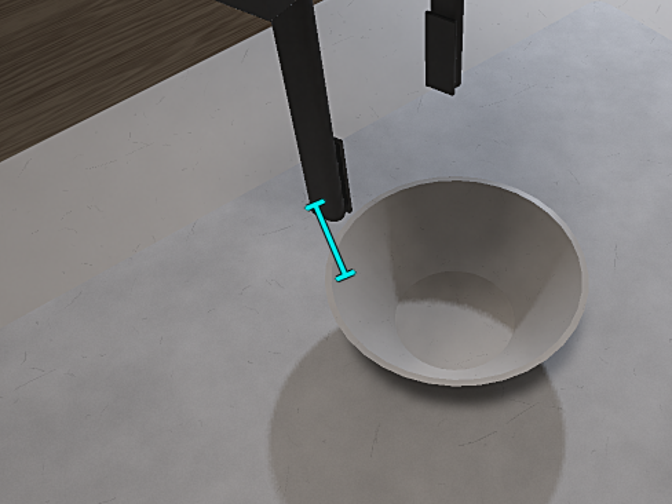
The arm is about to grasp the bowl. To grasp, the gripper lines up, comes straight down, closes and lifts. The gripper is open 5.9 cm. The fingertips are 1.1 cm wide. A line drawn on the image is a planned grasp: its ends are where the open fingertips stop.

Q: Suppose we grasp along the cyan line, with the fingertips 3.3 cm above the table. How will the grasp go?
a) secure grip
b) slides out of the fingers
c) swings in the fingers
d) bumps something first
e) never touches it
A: d
